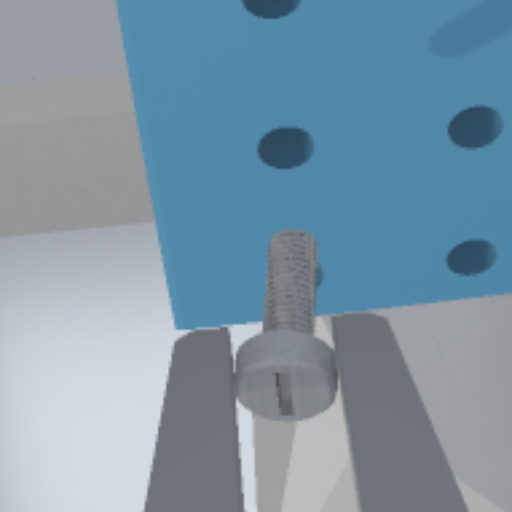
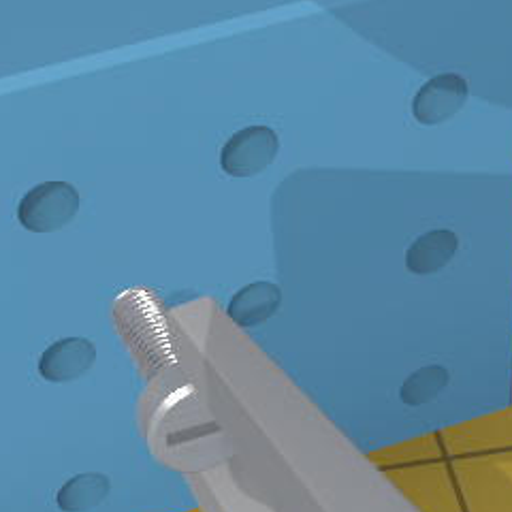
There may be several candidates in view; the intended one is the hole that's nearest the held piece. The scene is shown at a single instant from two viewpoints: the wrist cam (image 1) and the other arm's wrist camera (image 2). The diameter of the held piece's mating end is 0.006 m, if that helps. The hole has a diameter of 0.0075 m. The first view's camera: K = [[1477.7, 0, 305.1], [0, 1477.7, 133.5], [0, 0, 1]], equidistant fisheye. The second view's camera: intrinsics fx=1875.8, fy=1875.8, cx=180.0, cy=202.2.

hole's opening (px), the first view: (286, 148)
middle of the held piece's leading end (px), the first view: (293, 244)
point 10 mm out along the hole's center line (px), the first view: (292, 201)
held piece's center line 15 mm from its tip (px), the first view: (287, 342)
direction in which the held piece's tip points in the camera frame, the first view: [0.04, -0.68, 0.73]
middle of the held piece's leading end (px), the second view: (134, 307)
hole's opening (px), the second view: (48, 206)
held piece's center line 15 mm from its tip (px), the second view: (179, 387)
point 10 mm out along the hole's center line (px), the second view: (75, 260)
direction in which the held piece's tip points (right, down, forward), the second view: [-0.33, -0.49, 0.81]
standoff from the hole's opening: 21 mm
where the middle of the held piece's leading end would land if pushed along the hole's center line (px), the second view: (75, 195)
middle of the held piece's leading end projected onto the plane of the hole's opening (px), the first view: (279, 130)
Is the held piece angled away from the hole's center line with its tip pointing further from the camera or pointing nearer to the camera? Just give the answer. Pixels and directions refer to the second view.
further
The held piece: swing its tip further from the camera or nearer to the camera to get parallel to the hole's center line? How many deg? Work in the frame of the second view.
7.6° nearer
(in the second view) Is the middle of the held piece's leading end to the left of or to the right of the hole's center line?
right
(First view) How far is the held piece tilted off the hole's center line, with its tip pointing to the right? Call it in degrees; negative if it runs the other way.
7.6
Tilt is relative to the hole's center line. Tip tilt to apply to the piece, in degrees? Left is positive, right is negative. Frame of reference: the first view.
+7.6°
